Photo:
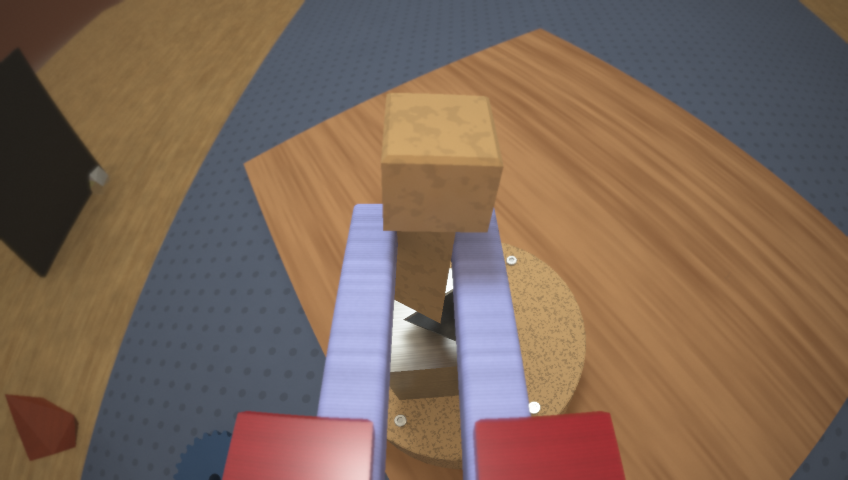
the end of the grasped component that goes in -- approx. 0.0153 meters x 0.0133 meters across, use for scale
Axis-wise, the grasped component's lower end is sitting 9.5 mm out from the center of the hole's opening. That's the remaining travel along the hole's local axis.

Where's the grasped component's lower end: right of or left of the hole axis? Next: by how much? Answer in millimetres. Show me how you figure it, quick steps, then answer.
Bottom at [423, 301], hole at [440, 315]
Gap along the axis ≈ 9.5 mm
Pushed straight in, it lands at [429, 316]
Its miss has a component of 11.5 px left
Scale that way ≈ 3.25 px/mm
Offset = 11.5 / 3.25 = 3.5 mm
Answer: 3.5 mm left
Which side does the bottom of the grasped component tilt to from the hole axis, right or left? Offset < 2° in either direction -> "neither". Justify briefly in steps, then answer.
Bottom at [423, 301]
50 mm back along its center line: [435, 177]
If it were straight, that would be at [382, 178]
The difference has a component of 50.8 px right
At about 4.9 px/mm, that's 50.8 / 4.9 = 10.4 mm
Its upper end leans asin(10.4 / 50) = 12° that way, so its bottom points left
Answer: Left
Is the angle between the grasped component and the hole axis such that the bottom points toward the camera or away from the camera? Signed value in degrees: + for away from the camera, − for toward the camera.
4
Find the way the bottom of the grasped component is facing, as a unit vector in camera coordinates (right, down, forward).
[-0.05, 0.61, 0.79]
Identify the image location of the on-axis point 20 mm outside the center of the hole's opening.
[430, 280]
